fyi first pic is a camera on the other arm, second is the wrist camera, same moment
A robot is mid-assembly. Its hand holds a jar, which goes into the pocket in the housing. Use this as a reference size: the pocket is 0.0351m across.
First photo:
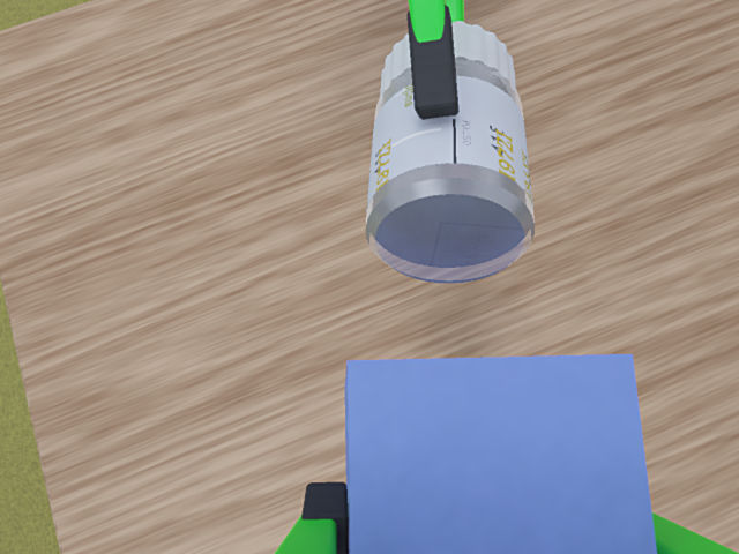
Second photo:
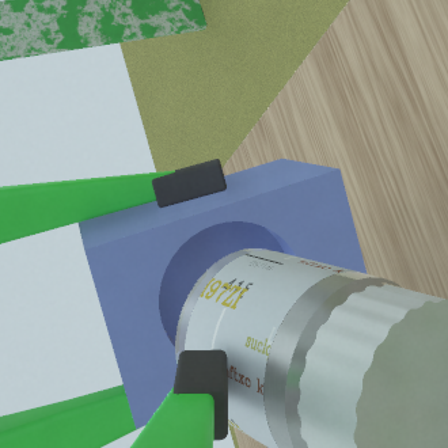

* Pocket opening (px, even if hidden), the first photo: (455, 373)
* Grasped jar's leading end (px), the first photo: (448, 243)
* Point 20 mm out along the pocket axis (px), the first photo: (450, 272)
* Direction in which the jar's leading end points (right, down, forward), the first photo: [-0.06, 0.83, -0.56]
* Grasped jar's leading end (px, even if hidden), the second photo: (241, 329)
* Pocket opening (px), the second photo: (234, 296)
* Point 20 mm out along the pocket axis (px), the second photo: (256, 318)
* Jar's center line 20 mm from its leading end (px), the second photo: (306, 355)
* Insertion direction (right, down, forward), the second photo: [-0.29, 0.00, 0.96]
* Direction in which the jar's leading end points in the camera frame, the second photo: [-0.61, -0.01, 0.79]
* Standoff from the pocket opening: 24.8 mm
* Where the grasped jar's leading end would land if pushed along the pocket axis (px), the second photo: (215, 299)
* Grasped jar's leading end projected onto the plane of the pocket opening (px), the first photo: (456, 371)
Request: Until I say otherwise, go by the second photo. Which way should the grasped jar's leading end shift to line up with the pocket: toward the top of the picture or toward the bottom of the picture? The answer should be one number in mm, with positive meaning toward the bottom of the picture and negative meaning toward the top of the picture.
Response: -0.5
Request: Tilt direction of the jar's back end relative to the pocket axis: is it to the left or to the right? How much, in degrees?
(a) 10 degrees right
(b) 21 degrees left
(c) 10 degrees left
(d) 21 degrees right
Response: d
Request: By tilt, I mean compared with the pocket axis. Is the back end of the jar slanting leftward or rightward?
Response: It slants rightward.
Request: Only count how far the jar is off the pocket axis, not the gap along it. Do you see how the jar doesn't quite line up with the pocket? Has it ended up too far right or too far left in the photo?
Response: It's ended up too far left.
